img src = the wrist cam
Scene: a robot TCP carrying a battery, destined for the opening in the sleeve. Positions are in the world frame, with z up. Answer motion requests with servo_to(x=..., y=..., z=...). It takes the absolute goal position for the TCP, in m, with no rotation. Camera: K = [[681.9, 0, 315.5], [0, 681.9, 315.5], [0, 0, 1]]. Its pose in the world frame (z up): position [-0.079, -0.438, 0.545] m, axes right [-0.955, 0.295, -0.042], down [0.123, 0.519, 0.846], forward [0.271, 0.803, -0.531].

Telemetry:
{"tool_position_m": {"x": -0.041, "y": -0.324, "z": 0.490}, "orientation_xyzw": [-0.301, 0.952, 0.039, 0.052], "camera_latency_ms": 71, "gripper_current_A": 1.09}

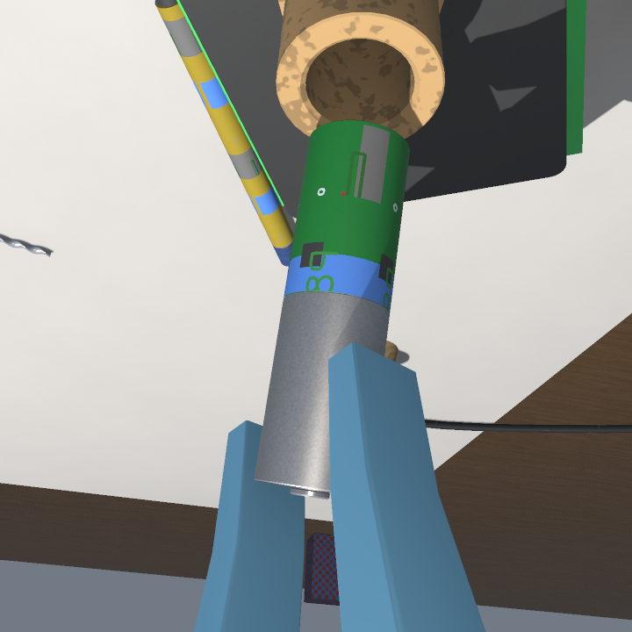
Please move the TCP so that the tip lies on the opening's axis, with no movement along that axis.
servo_to(x=-0.044, y=-0.334, z=0.490)
